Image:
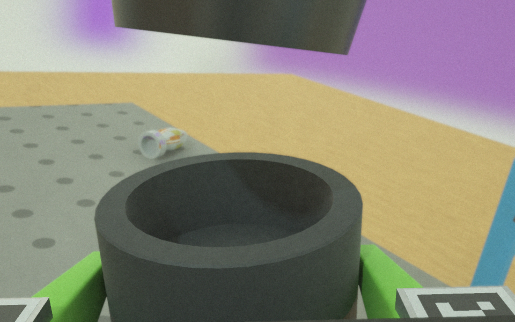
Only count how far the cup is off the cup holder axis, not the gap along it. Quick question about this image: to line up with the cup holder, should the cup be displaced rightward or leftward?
It should be displaced leftward.
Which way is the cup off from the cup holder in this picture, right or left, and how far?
Right, 1.9 mm
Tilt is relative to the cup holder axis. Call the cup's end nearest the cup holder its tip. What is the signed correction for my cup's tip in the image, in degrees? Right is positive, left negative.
9°
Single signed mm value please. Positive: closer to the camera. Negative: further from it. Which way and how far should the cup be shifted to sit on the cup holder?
-8.3
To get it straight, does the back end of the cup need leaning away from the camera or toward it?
Toward the camera
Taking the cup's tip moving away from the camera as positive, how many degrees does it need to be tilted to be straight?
6°
